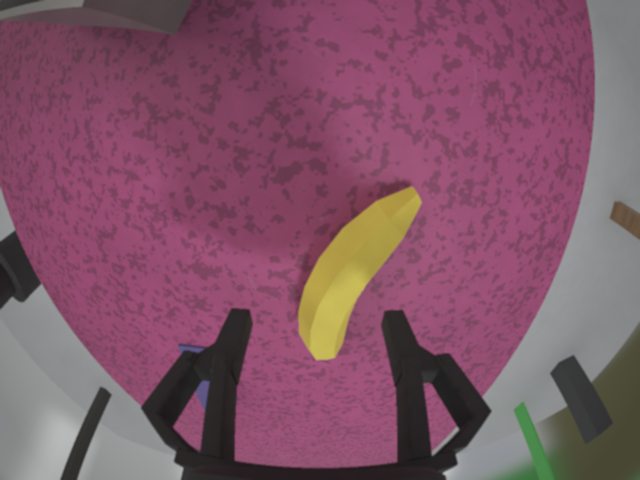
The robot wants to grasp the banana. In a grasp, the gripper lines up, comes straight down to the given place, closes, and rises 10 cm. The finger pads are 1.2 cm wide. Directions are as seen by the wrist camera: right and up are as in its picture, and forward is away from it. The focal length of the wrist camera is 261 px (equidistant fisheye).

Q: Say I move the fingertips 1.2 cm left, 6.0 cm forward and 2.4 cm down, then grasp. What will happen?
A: It's held firmly, and lifts cleanly.

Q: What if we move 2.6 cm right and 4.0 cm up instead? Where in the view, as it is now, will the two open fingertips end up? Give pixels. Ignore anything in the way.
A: (303, 235) and (433, 237)

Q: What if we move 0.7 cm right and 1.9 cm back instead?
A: (257, 330) and (408, 329)

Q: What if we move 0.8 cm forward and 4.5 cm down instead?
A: (260, 386) and (374, 387)

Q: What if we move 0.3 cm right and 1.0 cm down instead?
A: (259, 336) and (387, 336)

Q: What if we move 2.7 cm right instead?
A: (305, 318) and (431, 315)

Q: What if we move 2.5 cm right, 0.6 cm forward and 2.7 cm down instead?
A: (303, 362) and (419, 357)

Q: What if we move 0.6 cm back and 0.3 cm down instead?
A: (248, 327) and (385, 328)

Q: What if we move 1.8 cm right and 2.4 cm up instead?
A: (286, 269) and (418, 269)
